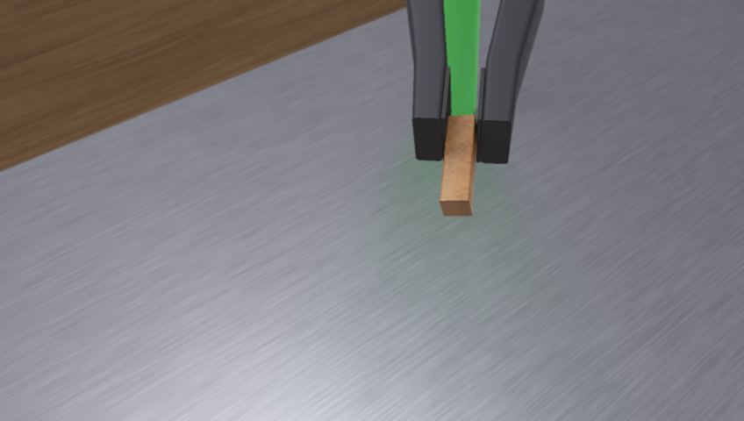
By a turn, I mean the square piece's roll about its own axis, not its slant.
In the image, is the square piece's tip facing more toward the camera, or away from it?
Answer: Toward

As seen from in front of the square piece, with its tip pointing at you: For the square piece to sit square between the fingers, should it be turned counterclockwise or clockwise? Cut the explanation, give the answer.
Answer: Clockwise

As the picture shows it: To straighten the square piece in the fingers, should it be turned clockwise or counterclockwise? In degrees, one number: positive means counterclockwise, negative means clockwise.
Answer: -7.2

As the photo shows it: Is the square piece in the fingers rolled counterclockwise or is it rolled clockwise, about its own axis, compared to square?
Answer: Counterclockwise
